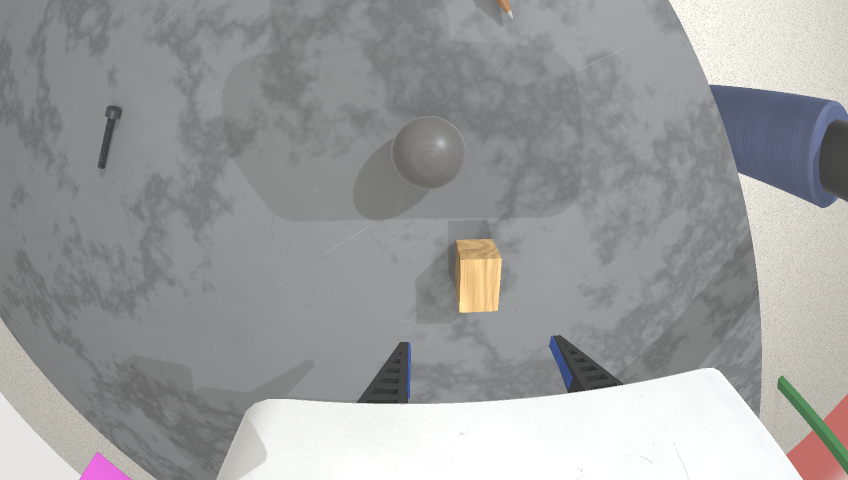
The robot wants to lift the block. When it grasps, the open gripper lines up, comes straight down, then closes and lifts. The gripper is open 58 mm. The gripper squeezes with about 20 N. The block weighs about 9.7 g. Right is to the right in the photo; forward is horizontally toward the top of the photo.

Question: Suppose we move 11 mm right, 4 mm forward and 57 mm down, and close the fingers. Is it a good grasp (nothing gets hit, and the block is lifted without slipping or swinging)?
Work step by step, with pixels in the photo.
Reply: Open fingertips: (433, 274) and (538, 271)
Their height above the table: 14 mm
Way in: clear.
The fingers overlap it by 12 mm from their tips.
Width at the pads: 20 mm
Once gripped, the pads press on it head-on.
Weight: about 9.7 g
Center of mass: (476, 274), 2 mm horizontally from the middle of where it's gripped
The pads can hold that.
Answer: Yes

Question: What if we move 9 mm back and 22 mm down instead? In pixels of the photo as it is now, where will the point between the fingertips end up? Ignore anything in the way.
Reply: (474, 330)

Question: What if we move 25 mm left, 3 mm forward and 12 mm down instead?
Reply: (420, 324)
